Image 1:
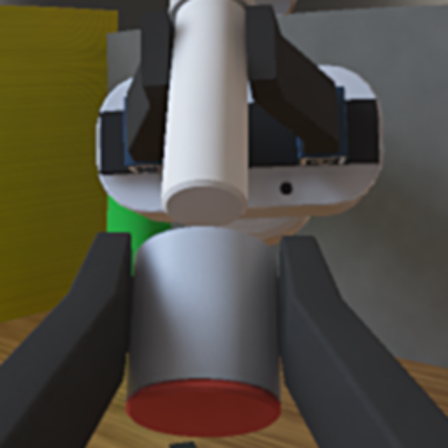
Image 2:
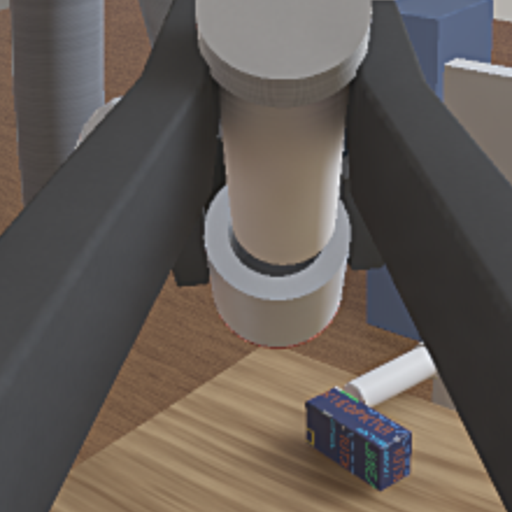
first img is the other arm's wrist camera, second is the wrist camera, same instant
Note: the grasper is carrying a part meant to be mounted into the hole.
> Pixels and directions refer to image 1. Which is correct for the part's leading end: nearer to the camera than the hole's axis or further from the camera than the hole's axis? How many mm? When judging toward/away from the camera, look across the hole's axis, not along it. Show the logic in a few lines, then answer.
Image 1: tip at (204, 207), hole at (205, 264)
Image 2: tip at (283, 219), hole at (277, 231)
Let g be the gap along the axis, d the offset away from image 1's camera, and s the offset to the right in image 1
s ≈ -0.5 mm
In image 1 it looks 11.7 mm out along the axis: 0.87 g - 0.48 d = 11.7
In image 2 it looks 2.2 mm out along the axis: 0.41 g - 0.91 d - 0.1 s = 2.2
Solving: g = 16.2 mm, d = 4.9 mm
Answer: further, 4.9 mm
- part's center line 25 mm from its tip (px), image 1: (207, 115)
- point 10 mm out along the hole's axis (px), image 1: (206, 220)
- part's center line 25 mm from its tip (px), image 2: (283, 150)
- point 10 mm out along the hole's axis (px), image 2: (277, 208)
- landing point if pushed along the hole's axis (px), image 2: (282, 254)
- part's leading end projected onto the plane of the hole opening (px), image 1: (202, 276)
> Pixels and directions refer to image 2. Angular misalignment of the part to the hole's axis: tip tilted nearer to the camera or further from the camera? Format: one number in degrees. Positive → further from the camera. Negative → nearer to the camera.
0
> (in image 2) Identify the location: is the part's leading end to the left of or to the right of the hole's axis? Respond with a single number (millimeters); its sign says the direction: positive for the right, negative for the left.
+1.1
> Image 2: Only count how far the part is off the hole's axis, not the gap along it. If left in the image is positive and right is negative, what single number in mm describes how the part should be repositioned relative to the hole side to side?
+1.1 mm
